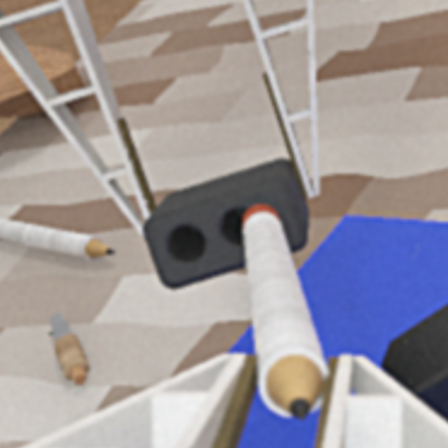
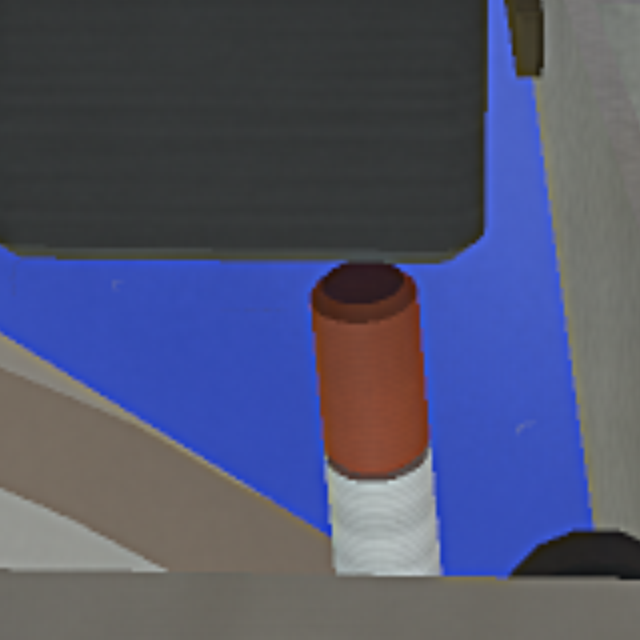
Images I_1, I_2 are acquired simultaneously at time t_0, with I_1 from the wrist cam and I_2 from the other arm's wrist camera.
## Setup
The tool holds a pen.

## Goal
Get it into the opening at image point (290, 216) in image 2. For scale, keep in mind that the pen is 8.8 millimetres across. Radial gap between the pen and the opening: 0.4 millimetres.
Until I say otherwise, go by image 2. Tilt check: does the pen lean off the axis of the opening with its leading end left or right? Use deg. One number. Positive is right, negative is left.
-5

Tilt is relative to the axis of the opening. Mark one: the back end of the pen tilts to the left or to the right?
right

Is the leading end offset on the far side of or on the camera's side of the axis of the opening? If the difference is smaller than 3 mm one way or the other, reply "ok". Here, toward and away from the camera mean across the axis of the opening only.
ok

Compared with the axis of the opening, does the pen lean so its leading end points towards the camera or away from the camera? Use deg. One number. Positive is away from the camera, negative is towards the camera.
0
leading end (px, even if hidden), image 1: (260, 221)
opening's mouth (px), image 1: (240, 227)
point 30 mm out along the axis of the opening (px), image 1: (231, 252)
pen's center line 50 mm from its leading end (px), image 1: (268, 259)
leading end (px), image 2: (362, 281)
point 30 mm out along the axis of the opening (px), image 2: (292, 552)
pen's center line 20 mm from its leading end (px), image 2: (382, 507)
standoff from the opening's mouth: 5 mm
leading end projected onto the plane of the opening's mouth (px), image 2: (362, 222)
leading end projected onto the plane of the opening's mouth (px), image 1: (261, 217)

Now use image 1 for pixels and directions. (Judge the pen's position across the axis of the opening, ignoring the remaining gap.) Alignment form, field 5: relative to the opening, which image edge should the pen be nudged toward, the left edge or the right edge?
Left edge

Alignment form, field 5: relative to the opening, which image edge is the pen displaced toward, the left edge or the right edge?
Right edge
